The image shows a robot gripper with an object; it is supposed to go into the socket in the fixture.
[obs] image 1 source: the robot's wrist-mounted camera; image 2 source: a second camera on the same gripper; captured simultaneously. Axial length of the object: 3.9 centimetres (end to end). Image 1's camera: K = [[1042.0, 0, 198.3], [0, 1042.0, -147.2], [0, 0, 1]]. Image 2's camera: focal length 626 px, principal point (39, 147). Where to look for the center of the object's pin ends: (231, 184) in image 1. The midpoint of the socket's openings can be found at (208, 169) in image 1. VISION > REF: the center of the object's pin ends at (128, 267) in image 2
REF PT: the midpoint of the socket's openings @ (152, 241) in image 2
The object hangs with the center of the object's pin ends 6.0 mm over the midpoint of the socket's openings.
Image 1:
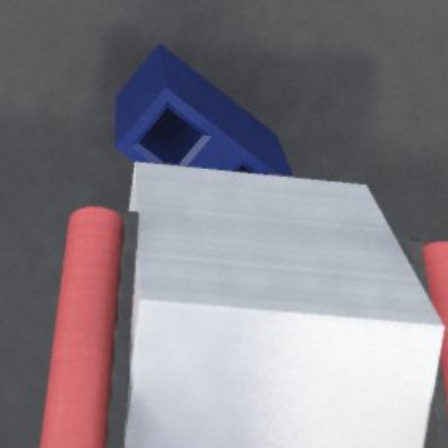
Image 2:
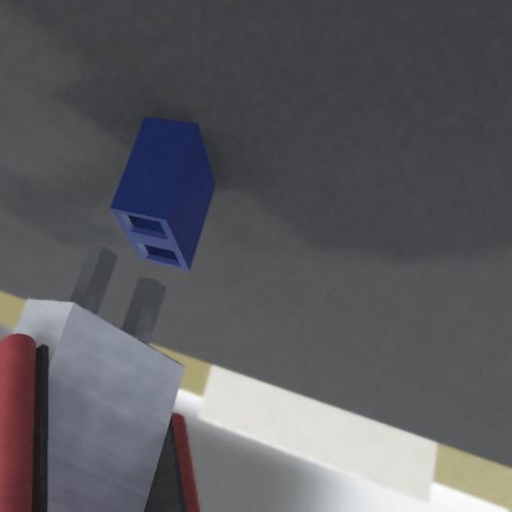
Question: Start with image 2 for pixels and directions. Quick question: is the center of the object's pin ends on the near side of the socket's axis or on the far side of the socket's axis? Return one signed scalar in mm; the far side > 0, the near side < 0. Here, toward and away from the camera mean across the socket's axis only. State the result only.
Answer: -0.5
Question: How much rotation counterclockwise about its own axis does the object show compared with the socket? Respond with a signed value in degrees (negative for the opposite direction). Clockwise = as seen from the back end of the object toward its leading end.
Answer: +32.0
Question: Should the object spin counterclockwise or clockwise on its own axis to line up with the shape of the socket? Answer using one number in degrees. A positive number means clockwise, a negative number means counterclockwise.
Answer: +32.0
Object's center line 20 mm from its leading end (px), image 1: (253, 269)
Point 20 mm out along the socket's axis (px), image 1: (224, 248)
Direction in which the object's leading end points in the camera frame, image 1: [-0.08, -0.11, 0.99]
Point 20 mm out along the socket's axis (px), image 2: (115, 350)
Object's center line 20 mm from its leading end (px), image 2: (89, 381)
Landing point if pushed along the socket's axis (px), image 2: (139, 235)
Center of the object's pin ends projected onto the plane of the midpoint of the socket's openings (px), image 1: (226, 163)
